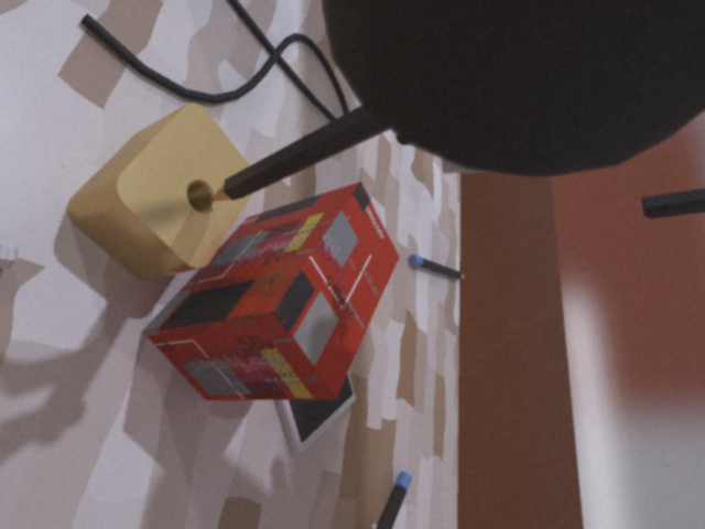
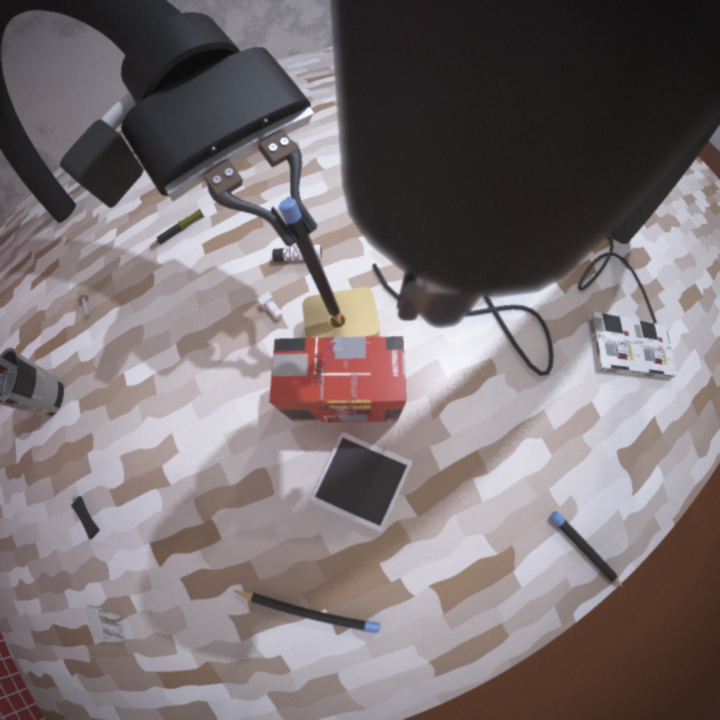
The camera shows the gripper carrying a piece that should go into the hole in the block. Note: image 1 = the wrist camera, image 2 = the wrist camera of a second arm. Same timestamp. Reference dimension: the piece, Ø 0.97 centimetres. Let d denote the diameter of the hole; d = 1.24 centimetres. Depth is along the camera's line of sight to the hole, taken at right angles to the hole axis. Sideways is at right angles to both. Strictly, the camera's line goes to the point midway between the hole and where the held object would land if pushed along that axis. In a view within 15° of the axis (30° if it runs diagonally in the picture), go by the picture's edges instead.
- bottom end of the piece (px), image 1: [210, 200]
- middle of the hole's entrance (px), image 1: [201, 196]
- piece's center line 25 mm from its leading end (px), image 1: [243, 183]
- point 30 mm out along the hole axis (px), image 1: [254, 177]
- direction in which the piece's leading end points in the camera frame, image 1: [-0.70, 0.15, 0.70]
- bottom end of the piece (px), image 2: [340, 323]
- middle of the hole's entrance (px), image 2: [337, 320]
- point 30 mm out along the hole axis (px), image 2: [333, 302]
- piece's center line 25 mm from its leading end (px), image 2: [332, 306]
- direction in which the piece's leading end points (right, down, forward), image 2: [0.19, 0.44, 0.88]
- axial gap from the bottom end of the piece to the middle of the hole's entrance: 0.2 mm
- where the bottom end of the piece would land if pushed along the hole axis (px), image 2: [340, 323]
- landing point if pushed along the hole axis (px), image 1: [210, 200]

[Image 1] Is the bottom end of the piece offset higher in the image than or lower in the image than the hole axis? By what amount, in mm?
lower, 2.5 mm

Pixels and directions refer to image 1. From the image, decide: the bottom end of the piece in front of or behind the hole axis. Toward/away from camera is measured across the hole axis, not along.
behind

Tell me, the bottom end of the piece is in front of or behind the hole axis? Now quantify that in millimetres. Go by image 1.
behind, 3.5 mm

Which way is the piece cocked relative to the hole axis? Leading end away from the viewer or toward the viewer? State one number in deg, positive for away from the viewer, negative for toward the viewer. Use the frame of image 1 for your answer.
11

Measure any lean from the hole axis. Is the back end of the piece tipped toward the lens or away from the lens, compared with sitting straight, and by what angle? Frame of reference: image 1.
Toward the lens, 11°

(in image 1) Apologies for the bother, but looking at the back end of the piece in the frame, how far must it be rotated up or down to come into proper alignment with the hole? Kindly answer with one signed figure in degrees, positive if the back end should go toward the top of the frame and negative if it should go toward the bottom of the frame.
-4°

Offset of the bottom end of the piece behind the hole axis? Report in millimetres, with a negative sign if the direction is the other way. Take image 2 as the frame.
-3.8

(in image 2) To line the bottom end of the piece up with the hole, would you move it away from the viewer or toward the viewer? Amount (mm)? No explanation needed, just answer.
away, 3.8 mm
